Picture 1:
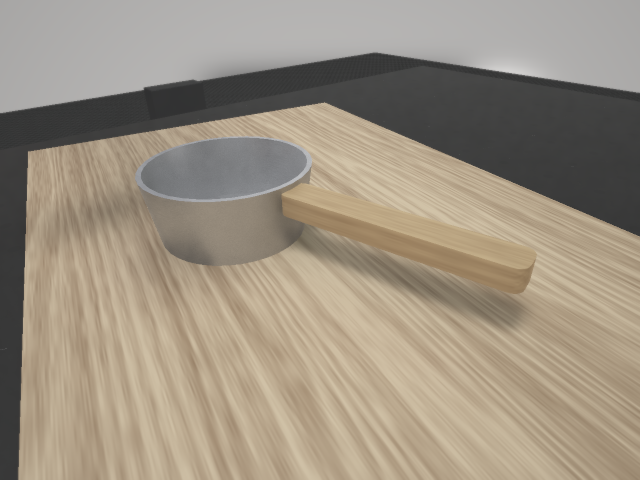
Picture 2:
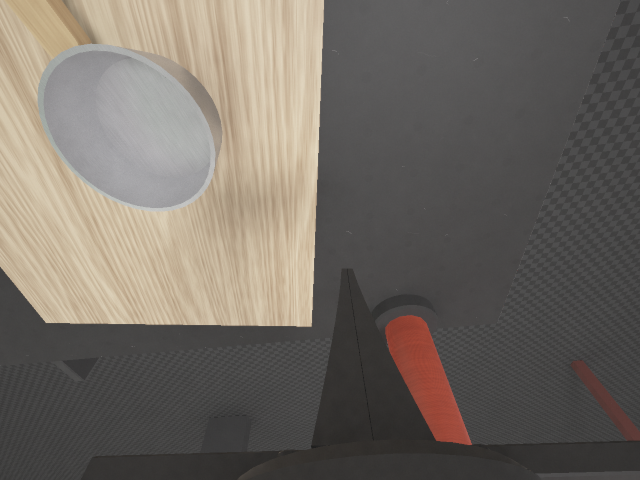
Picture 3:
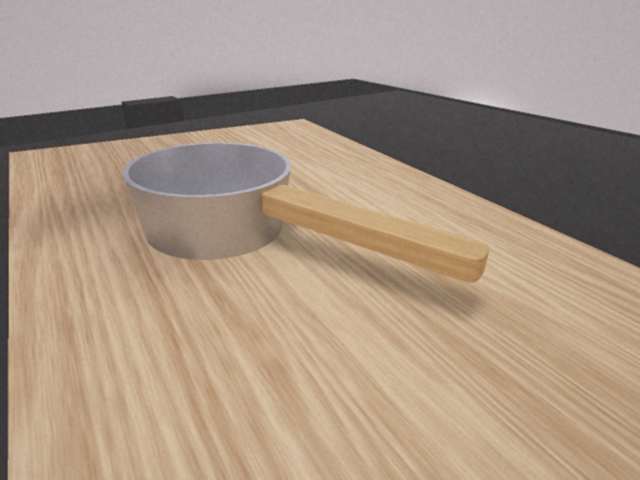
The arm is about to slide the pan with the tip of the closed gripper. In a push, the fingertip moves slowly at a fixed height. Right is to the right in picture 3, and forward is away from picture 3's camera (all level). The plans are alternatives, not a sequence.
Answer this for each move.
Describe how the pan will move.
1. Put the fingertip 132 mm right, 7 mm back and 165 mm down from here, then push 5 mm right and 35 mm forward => It slides along with almost no turn.
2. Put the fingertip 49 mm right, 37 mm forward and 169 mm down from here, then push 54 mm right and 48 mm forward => It slides, and turns clockwise by about 25° (seen from above).
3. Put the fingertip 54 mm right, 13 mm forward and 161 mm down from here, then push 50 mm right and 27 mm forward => It slides along with almost no turn.
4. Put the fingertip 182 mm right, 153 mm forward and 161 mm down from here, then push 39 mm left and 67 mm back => It slides, and turns counterclockwise by about 10° (seen from above).
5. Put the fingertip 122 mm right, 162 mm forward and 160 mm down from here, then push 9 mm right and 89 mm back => It slides, and turns counterclockwise by about 15° (seen from above).
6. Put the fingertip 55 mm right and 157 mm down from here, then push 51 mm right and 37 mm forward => It slides along with almost no turn.
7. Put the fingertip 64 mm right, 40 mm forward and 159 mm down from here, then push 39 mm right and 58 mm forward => It slides, and turns clockwise by about 40° (seen from above).
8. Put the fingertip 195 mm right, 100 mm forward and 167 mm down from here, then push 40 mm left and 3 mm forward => It slides, and turns counterclockwise by about 25° (seen from above).
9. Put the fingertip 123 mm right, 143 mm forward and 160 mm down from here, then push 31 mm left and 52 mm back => It slides, and turns counterclockwise by about 30° (seen from above).
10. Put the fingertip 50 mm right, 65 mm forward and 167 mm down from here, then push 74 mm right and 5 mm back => It slides along with almost no turn.
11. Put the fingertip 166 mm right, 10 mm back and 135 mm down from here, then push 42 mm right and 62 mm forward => It slides, and turns counterclockwise by about 30° (seen from above).
